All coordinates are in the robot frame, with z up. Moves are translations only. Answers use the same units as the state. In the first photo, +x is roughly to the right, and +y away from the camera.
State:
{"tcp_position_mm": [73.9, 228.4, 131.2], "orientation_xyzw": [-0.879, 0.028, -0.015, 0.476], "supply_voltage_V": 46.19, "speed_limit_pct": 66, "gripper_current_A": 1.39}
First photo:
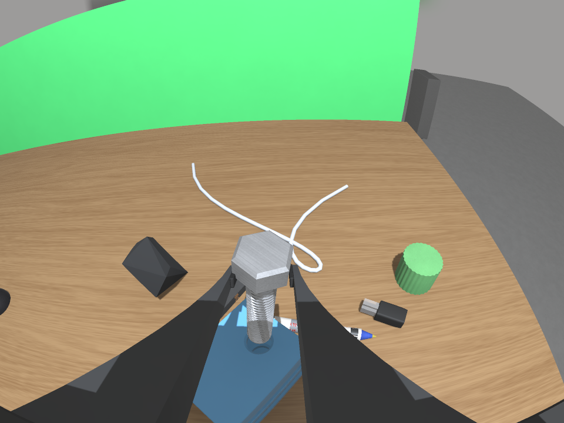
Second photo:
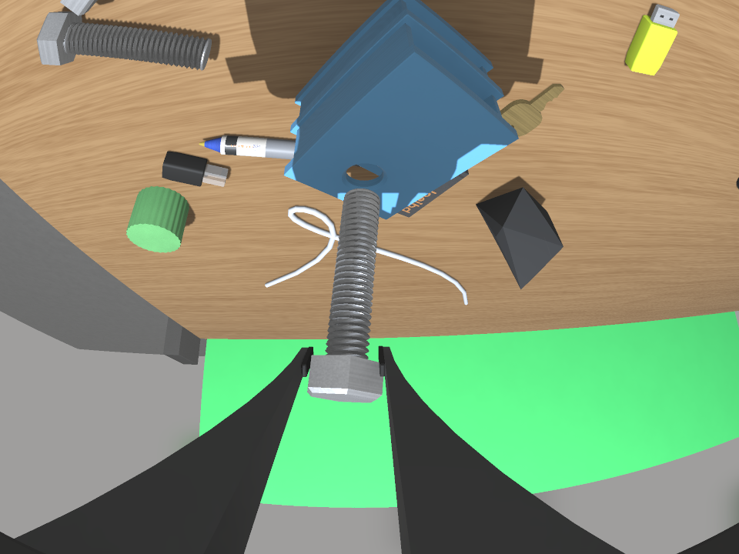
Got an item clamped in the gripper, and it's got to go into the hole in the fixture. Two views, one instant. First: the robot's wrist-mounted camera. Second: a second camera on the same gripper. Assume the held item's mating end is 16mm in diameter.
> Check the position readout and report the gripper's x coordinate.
73.9 mm
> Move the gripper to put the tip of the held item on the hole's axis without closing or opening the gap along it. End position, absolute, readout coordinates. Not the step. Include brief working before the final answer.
Now at [73.9, 228.4, 131.2]
Move by [-1.2, -0.6, 0.0]
x: 73.9 - 1.2 = 72.7
y: 228.4 - 0.6 = 227.8
z: 131.2 + 0.0 = 131.2
Answer: [72.7, 227.8, 131.2]
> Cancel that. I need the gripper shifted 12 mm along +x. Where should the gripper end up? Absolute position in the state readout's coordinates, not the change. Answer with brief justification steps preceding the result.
Now at [73.9, 228.4, 131.2]
Move by [12.0, 0.0, 0.0]
x: 73.9 + 12.0 = 85.9
y: 228.4 + 0.0 = 228.4
z: 131.2 + 0.0 = 131.2
Answer: [85.9, 228.4, 131.2]
